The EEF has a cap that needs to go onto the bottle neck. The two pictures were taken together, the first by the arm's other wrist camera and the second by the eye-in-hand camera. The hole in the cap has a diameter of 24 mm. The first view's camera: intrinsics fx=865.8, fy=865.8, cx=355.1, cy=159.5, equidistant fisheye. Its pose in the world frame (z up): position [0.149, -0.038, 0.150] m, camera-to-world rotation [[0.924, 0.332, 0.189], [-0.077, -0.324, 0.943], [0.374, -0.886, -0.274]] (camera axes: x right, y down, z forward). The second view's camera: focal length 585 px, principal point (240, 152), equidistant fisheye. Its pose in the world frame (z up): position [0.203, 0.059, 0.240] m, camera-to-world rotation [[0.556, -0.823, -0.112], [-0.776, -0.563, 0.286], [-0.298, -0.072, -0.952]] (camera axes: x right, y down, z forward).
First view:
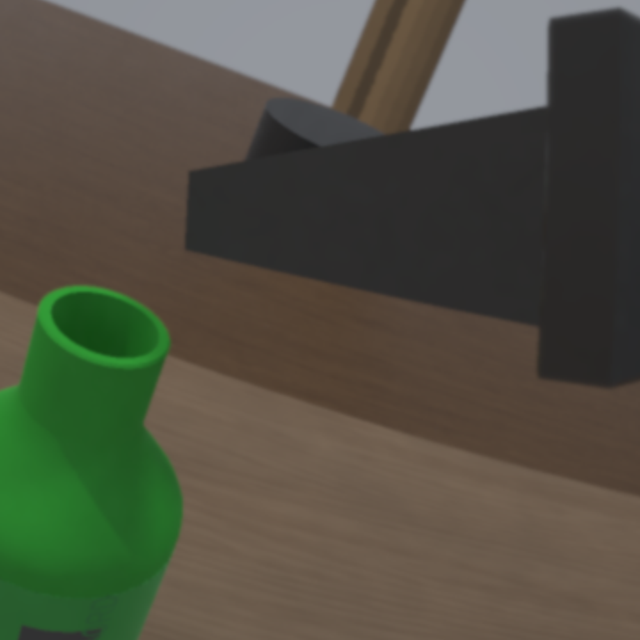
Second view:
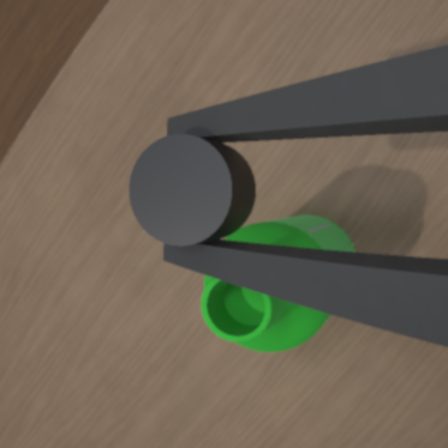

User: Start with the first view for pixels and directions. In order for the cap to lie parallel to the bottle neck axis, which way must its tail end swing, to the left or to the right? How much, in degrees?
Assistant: 0.0 degrees
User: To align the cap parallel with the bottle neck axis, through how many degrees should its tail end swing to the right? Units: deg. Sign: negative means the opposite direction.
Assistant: 0.0
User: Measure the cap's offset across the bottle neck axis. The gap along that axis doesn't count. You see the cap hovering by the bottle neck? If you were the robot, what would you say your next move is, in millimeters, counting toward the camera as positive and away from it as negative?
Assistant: +24 mm
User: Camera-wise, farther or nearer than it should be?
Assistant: Farther
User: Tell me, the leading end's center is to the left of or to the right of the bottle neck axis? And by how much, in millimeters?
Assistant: Right, 25 mm
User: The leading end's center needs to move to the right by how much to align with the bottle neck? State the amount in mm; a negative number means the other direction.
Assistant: -25
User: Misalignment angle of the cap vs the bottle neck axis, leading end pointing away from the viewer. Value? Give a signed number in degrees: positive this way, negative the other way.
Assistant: 0.0
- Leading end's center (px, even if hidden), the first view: (296, 232)
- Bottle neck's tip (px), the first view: (105, 323)
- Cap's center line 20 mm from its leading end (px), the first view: (337, 133)
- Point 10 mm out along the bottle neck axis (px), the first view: (121, 271)
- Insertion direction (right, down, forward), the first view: [-0.37, 0.89, 0.27]
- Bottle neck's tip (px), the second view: (235, 306)
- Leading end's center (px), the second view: (208, 190)
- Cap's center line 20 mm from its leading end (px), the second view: (179, 189)
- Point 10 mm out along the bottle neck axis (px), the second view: (224, 313)
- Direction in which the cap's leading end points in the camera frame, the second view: [0.30, 0.07, 0.95]
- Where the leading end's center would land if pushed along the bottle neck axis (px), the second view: (228, 191)
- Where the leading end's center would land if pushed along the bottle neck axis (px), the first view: (264, 310)
